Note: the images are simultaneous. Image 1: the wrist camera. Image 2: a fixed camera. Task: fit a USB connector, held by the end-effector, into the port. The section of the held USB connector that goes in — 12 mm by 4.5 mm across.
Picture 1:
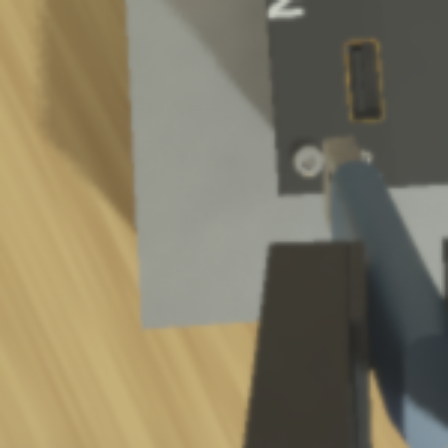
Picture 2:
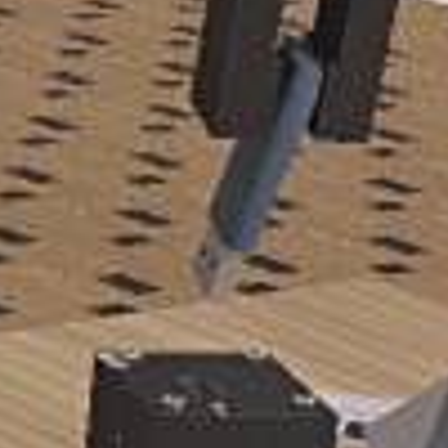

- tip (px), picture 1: (338, 176)
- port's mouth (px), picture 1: (364, 81)
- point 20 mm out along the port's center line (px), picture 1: (364, 99)
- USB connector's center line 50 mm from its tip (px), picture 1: (428, 389)
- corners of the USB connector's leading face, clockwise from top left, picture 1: (322, 138), (352, 135), (354, 214), (324, 218)
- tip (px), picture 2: (208, 285)
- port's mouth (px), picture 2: (202, 386)
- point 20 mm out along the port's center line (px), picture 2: (212, 288)
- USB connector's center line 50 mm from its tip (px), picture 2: (301, 57)
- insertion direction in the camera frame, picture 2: [-0.08, 0.98, 0.18]
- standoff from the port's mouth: 23 mm
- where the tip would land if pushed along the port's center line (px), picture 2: (196, 402)
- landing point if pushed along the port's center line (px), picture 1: (341, 145)
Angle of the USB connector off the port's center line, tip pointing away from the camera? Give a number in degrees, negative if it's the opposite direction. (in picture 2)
9.1
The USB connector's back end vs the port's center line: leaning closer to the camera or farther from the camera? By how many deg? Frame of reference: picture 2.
closer, 9.1 deg
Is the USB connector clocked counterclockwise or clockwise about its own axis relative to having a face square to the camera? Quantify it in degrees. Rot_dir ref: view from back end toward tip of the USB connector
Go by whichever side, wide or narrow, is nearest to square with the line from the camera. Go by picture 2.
Can't tell exactly from this view: somewhere between 13.0 deg counterclockwise and 47.0 deg counterclockwise. I'd look again from closer, or from another side.
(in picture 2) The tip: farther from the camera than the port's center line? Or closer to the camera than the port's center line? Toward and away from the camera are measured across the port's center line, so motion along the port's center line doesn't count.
closer
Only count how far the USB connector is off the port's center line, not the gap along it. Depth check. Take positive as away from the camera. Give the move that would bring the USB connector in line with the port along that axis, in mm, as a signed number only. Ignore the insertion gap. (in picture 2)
+11
